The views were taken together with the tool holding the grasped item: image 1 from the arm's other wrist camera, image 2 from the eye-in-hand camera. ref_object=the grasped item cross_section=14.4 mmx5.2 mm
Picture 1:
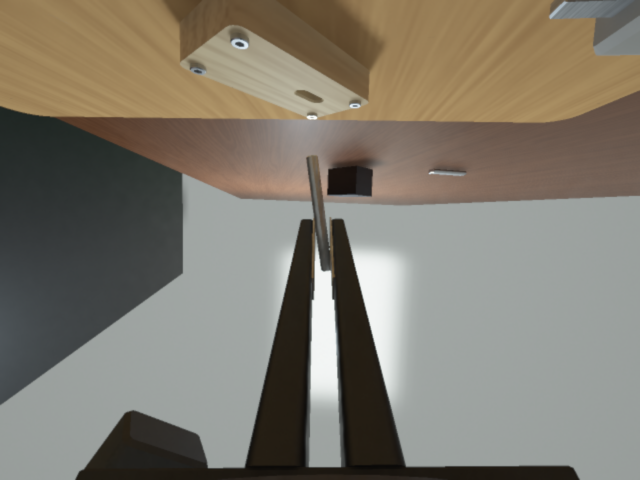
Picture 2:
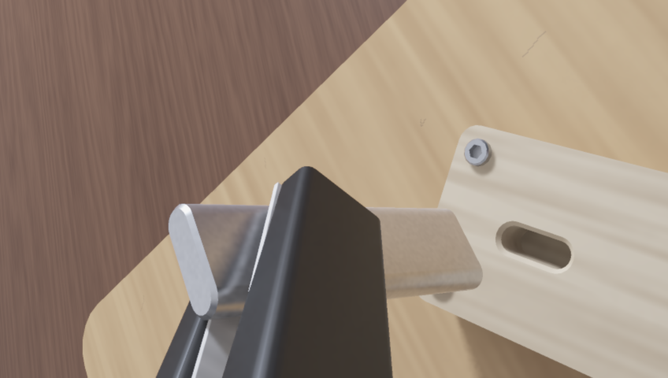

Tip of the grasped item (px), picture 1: (312, 158)
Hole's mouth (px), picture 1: (309, 96)
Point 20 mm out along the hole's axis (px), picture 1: (307, 142)
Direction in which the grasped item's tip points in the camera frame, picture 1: [-0.13, -0.99, -0.08]
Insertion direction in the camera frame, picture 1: [0.04, -1.00, -0.08]
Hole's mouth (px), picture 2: (533, 246)
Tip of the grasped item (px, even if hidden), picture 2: (458, 248)
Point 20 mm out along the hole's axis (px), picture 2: (486, 239)
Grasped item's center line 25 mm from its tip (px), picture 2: (351, 253)
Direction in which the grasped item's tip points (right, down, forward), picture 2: [0.72, 0.03, 0.69]
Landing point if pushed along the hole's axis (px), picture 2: (526, 256)
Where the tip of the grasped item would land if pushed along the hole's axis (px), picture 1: (314, 96)

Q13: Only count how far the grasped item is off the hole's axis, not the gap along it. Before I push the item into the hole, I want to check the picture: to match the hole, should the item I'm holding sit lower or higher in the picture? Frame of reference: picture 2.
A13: higher

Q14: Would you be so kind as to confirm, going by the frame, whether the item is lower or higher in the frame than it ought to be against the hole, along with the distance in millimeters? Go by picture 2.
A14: Lower, 2 mm

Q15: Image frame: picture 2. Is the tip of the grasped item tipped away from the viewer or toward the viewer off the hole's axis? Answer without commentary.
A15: Toward

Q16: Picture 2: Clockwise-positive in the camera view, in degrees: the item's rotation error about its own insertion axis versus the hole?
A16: 41°

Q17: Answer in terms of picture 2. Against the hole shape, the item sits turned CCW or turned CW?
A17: CW

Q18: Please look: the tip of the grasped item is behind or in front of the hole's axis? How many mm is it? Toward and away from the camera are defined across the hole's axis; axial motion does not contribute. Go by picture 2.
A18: 1 mm behind

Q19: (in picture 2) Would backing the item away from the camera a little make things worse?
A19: Yes

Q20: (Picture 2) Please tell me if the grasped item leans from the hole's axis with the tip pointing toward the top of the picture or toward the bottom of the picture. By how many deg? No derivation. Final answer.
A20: 6 degrees up

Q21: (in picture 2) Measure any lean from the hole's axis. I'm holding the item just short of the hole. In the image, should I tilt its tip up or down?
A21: Down

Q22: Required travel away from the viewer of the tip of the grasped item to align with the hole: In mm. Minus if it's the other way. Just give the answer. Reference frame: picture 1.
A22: 1

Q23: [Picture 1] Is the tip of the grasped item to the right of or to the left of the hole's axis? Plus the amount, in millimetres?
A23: 2 mm right

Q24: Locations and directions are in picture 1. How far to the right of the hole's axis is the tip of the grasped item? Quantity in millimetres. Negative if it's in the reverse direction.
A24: 2

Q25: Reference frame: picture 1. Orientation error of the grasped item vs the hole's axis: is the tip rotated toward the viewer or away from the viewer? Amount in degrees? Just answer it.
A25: 1 degree away

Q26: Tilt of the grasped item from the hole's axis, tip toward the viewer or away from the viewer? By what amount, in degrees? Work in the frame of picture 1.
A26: 1 degree away
